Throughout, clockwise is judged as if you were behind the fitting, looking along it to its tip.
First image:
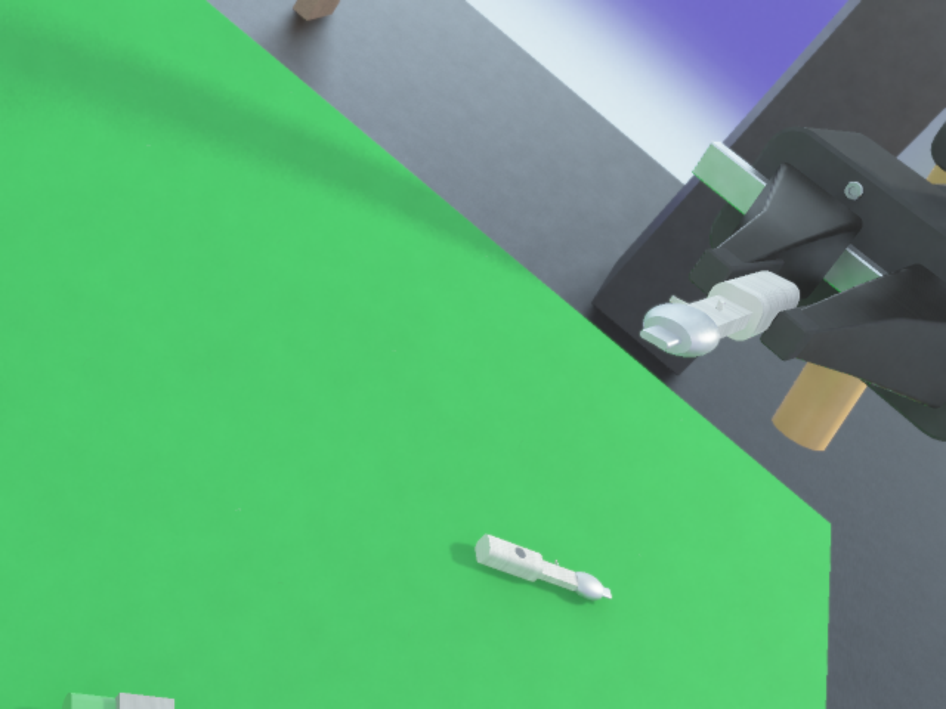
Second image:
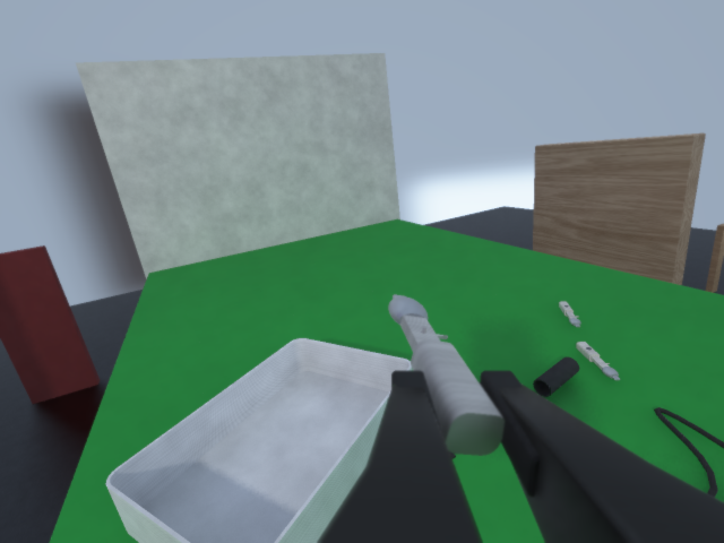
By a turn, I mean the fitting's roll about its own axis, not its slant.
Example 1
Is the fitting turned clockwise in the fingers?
yes
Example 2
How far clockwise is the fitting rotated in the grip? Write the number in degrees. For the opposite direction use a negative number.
+11.7
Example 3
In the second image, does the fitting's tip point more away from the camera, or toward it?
away
